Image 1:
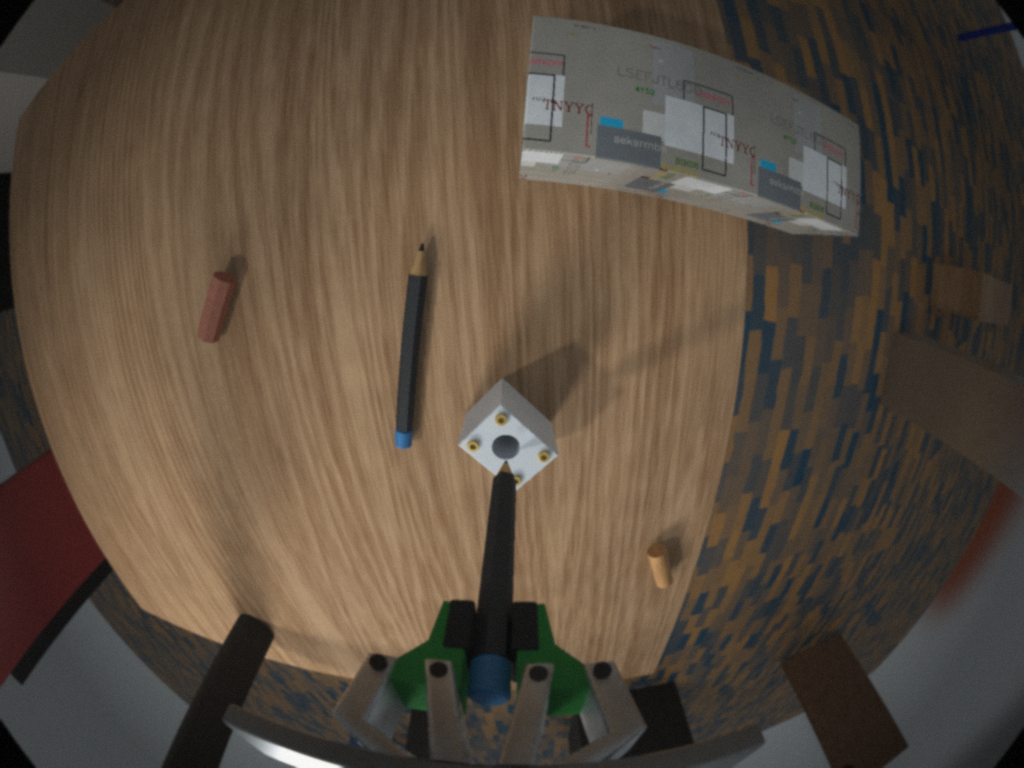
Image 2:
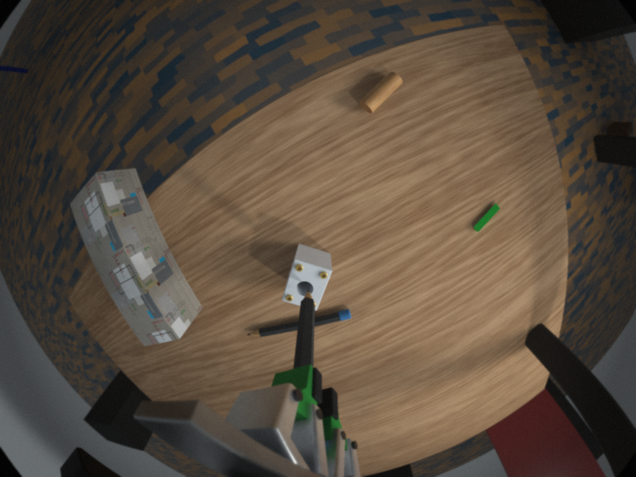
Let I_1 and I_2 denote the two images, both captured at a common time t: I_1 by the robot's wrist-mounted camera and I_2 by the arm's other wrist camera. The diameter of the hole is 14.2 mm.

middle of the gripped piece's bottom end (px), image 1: (506, 461)
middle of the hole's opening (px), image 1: (505, 447)
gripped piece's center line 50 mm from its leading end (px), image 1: (501, 527)
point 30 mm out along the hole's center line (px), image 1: (505, 480)
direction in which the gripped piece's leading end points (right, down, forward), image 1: [0.02, -0.32, 0.95]
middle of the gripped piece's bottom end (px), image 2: (308, 290)
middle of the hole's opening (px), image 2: (304, 288)
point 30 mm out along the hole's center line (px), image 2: (302, 308)
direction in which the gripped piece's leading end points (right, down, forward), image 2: [0.00, -0.32, 0.95]
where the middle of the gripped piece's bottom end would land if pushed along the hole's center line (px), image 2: (309, 286)
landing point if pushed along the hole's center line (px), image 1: (506, 454)
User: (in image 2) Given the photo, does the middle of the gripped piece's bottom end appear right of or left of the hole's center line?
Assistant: right
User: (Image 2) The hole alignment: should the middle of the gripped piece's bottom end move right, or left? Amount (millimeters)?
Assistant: left, 3.4 mm
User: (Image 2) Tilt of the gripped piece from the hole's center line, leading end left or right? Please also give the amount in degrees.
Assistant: left, 1°
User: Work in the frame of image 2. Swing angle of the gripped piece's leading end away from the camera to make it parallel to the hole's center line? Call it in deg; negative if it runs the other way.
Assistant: 2
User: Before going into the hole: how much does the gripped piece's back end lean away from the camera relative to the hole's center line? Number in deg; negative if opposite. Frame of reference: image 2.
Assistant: 2
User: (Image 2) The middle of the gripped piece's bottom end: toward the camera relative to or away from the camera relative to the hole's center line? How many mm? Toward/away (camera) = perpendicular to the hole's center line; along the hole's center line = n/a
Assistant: toward, 2.3 mm
